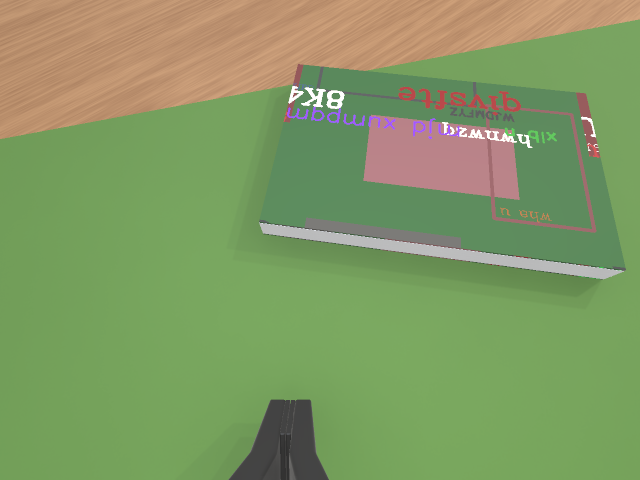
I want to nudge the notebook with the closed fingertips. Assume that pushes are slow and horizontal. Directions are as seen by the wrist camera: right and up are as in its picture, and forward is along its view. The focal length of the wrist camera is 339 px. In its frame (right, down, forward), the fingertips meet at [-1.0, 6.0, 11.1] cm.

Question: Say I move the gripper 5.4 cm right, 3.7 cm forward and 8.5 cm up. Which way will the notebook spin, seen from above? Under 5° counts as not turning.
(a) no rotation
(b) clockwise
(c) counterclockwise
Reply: a
